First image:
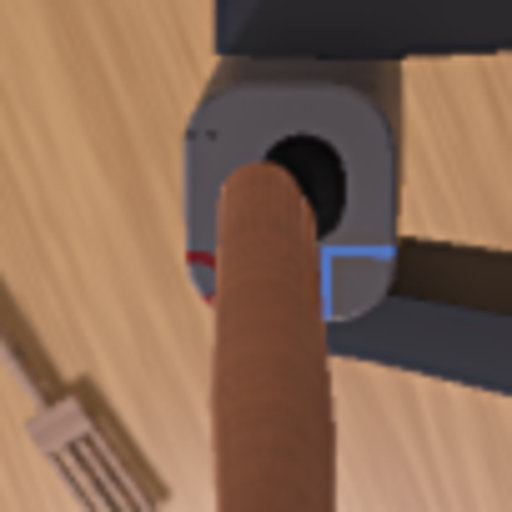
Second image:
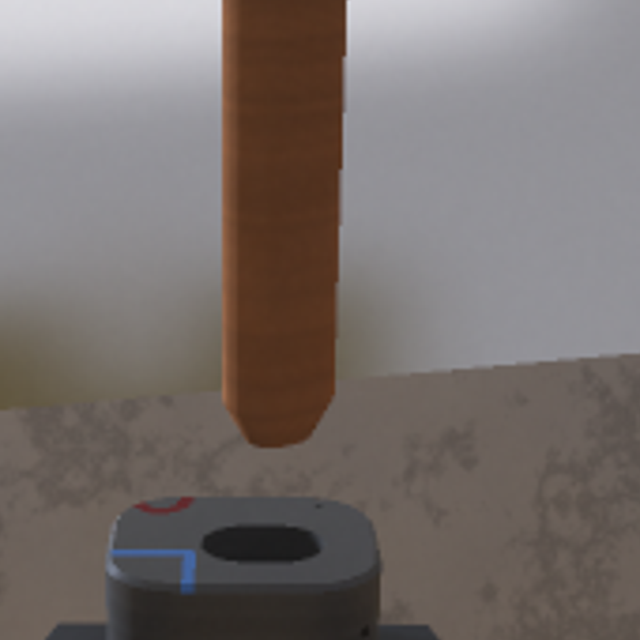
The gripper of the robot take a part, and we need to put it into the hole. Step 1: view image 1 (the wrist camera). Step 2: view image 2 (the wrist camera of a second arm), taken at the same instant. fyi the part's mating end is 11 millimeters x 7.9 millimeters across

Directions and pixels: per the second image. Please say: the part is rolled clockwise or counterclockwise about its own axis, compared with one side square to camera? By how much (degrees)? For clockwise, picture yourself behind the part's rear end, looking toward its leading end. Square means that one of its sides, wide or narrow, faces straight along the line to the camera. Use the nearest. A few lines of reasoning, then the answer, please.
Across its leading end, its midline runs from (248, 443) to (306, 429)
Square to the camera, that would run from (244, 435) to (312, 436)
So it's rolled about 32° counterclockwise
Answer: Counterclockwise, 32°

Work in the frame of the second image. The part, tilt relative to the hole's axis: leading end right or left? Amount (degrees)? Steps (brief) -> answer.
Leading end at (278, 436)
30 mm back along its center line: (282, 123)
If it were straight, that would be at (282, 117)
The difference has a component of 0.2 px right
At about 11.36 px/mm, that's 0.2 / 11.36 = 0.0 mm
Its rear end leans asin(0.0 / 30) = 0° that way
Answer: 0°

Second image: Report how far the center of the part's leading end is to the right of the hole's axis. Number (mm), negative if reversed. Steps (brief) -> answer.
Leading end at (278, 436), hole at (262, 543)
Gap along the axis ≈ 10.0 mm
Pushed straight in, it lands at (276, 531)
Its miss has a component of 13.6 px right
Scale that way ≈ 10.2 px/mm
Offset = 13.6 / 10.2 = 1.3 mm
Answer: 1.3

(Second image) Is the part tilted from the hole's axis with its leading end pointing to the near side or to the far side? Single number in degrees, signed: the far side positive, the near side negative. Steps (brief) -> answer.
If it were straight, the part would be seen about 71° from end-on
It's seen about 65° from end-on
Its rear end leans 71 - 65 = 6° to the near side, so its leading end points to the far side
Answer: 6

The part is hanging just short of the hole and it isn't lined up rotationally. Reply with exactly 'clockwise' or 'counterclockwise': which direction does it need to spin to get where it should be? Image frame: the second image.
clockwise

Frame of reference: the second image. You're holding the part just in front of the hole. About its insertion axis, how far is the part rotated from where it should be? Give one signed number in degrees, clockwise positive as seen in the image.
-30°

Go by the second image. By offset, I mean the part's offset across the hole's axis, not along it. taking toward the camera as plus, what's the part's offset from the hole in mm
-3.0 mm
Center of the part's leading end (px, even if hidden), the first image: (267, 202)
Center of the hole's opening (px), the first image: (303, 188)
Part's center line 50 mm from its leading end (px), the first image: (272, 379)
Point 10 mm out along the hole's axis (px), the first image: (296, 215)
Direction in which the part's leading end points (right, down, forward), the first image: [-0.04, -0.24, 0.97]
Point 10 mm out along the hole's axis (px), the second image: (263, 446)
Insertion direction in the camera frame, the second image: [-0.01, 0.92, 0.39]
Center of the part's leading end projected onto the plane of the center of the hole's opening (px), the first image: (275, 175)
